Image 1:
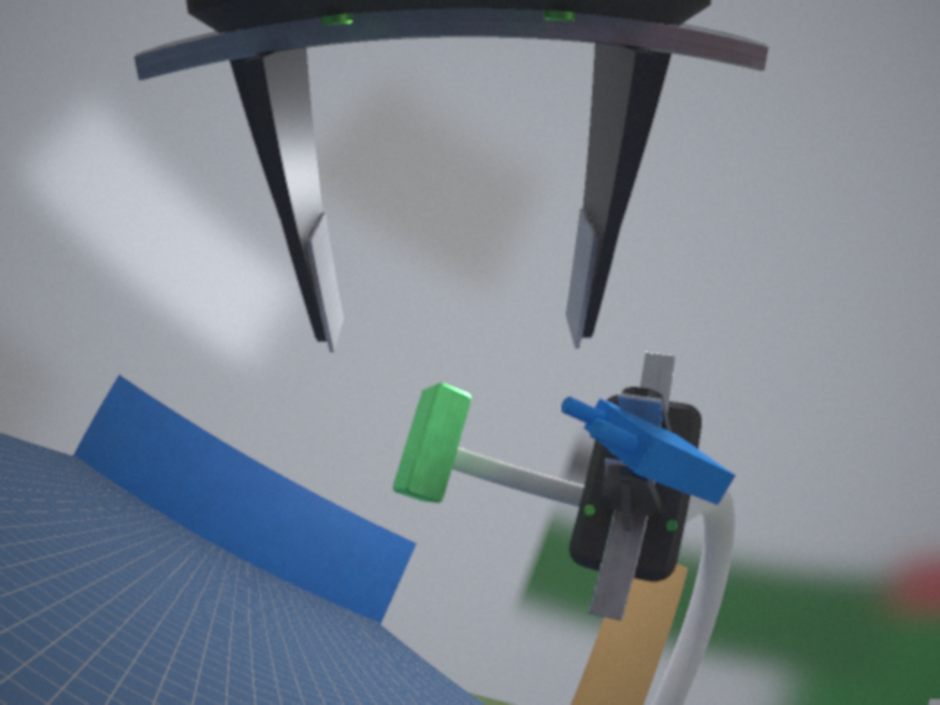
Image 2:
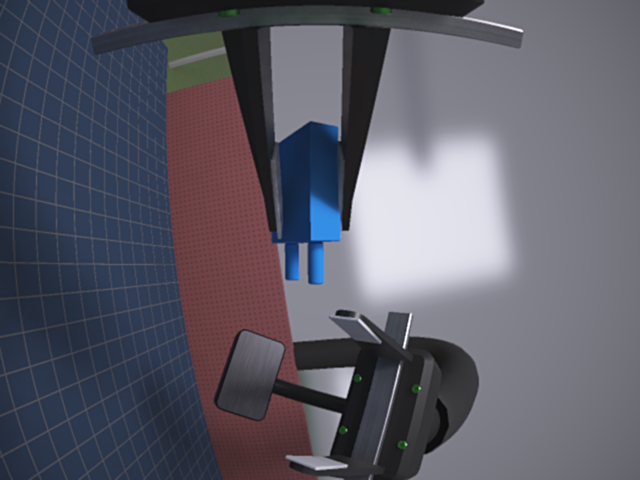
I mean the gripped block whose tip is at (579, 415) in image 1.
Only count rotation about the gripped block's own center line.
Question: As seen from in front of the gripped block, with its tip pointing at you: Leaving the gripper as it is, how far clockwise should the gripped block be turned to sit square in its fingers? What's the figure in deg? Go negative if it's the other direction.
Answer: -29
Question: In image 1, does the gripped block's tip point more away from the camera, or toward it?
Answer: toward
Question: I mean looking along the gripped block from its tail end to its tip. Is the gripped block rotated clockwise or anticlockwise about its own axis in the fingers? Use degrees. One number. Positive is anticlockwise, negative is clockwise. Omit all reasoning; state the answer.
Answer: 29
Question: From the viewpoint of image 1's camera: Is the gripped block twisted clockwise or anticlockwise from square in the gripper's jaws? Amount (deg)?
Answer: clockwise, 29°
